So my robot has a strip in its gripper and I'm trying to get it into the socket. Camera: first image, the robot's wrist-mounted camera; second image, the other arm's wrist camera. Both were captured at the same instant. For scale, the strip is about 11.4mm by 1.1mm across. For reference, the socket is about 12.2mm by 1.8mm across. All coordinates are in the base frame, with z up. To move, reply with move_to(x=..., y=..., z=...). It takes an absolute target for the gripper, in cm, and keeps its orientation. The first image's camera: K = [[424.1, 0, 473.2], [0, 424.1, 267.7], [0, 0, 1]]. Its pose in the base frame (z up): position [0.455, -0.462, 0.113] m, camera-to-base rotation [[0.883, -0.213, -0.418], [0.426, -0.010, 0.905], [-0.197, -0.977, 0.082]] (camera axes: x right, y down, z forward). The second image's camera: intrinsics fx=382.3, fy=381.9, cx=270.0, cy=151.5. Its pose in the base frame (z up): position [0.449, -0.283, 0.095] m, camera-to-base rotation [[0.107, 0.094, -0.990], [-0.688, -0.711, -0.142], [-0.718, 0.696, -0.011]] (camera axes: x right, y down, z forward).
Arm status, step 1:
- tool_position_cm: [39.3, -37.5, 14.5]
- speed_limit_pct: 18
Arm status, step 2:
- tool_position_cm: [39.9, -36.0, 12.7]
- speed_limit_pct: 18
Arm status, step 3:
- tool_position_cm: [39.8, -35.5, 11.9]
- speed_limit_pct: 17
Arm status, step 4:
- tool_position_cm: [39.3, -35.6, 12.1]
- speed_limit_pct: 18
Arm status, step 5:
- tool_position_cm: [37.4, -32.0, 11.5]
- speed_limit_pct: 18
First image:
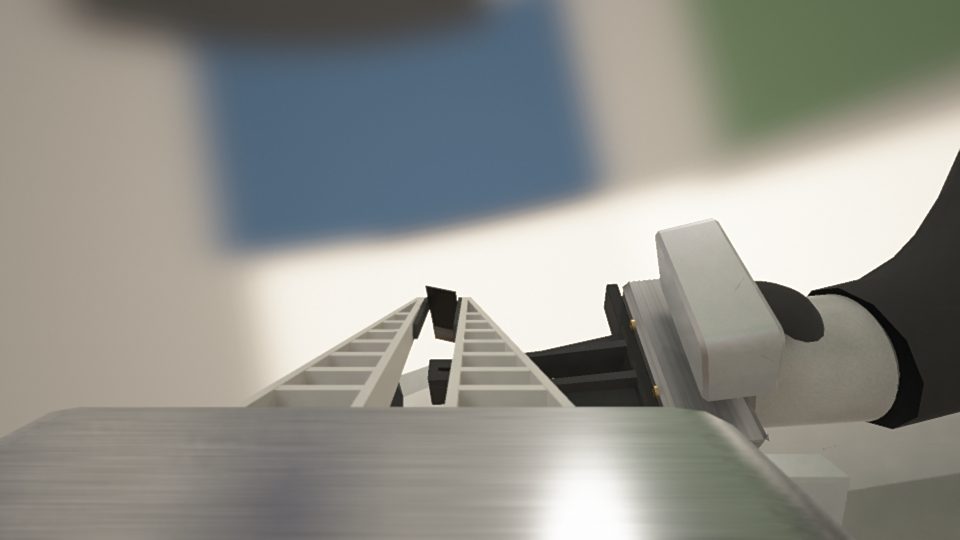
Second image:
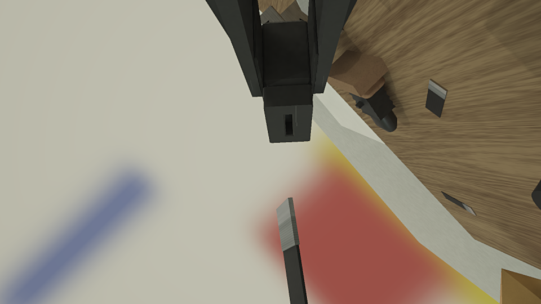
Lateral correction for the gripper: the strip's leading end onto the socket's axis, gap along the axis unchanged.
move_to(x=37.5, y=-32.1, z=11.3)
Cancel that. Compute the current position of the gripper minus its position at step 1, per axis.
[-1.9, 5.5, -3.0]
